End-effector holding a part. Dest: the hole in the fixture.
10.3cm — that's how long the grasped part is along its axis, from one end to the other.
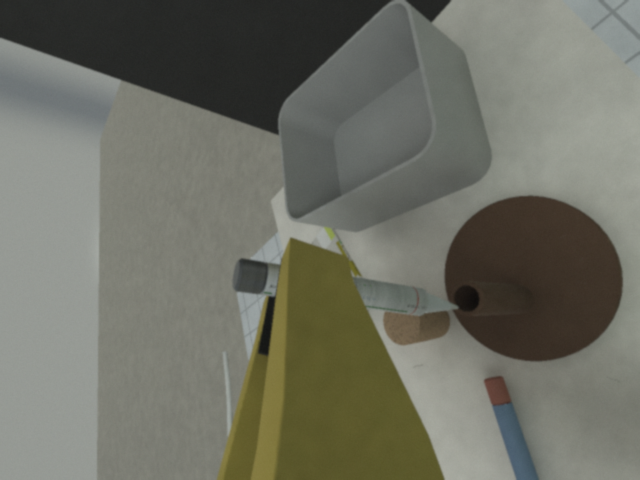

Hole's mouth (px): (466, 298)
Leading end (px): (457, 307)
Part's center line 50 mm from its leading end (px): (363, 293)
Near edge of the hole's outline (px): (479, 298)
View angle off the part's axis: 46.9 degrees
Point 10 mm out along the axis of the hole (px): (455, 298)
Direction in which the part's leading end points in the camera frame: [0.91, 0.18, 0.37]
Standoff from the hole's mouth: 11.5 mm
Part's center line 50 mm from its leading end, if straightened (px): (388, 308)
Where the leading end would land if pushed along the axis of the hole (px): (469, 307)

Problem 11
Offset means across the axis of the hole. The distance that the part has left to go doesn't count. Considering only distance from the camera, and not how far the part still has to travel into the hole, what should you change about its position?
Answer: Move it farther from the camera

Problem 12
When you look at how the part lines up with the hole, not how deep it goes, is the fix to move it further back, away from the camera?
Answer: Yes

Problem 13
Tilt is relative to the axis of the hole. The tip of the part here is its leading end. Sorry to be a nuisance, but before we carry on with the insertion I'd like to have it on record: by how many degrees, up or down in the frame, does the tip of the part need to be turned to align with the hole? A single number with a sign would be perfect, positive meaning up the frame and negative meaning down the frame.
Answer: +6.9°

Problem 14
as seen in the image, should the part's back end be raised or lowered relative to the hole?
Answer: it should be lowered.

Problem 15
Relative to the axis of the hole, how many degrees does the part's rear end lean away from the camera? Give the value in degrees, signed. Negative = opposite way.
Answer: 17.5

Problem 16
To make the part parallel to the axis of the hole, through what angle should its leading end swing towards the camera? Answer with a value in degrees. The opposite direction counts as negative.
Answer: -17.5
